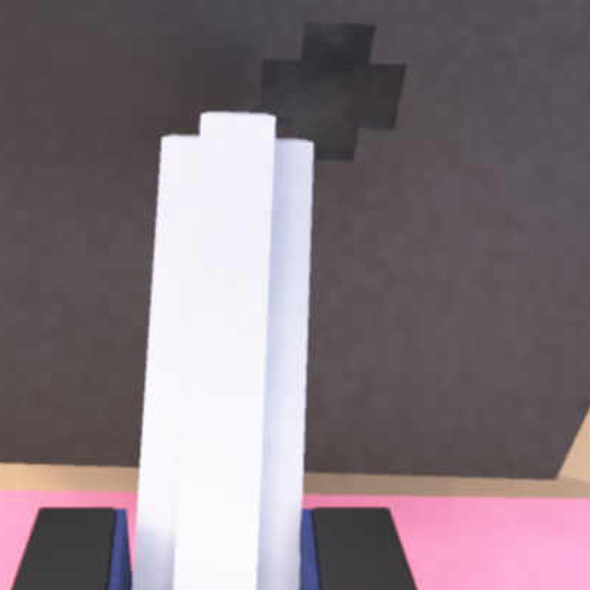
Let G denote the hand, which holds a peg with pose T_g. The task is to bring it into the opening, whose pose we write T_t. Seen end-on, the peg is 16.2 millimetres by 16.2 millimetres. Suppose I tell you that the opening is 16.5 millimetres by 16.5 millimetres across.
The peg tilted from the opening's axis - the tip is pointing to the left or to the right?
Right

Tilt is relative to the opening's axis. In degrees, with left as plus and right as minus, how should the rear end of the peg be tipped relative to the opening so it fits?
-6.1°

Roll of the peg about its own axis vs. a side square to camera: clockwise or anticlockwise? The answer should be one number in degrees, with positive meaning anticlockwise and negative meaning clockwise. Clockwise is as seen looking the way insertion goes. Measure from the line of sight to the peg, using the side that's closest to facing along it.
1.0

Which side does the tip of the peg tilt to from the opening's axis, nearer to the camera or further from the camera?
Nearer

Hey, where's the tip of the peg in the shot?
(237, 152)

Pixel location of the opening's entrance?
(330, 95)

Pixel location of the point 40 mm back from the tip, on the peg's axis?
(220, 502)

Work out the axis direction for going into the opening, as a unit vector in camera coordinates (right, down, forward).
[0.01, -0.78, 0.63]

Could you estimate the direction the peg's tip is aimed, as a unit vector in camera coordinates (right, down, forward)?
[0.05, -0.98, 0.20]

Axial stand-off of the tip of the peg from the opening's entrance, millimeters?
10.9 mm

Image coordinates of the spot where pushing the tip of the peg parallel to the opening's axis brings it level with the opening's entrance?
(236, 102)
